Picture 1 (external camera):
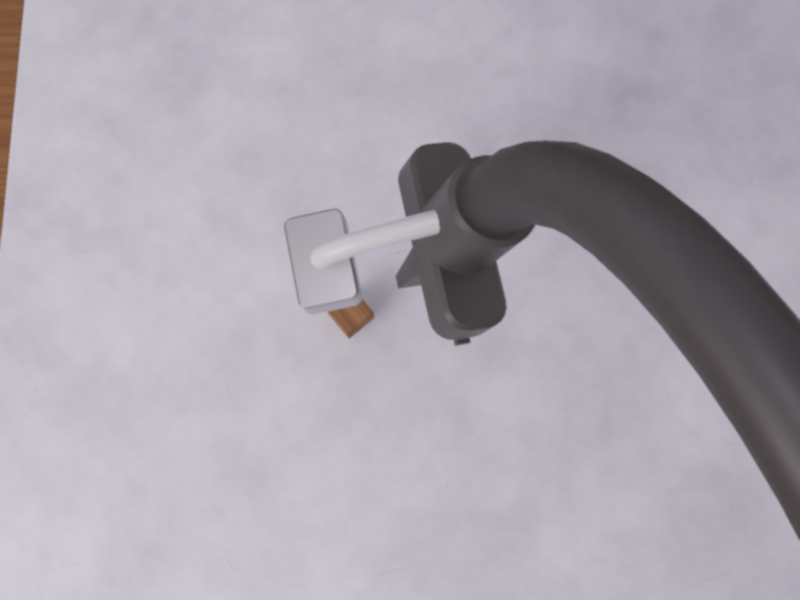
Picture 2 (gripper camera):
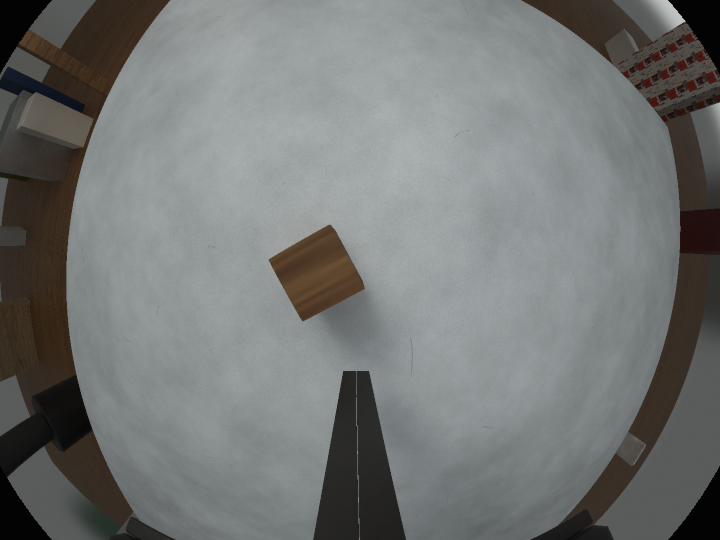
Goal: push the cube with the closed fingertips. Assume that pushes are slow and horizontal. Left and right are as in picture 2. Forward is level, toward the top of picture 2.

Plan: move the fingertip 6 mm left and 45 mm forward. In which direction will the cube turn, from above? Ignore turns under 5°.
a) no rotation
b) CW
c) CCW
c

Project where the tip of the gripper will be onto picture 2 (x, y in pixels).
(340, 272)

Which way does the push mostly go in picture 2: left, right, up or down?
up
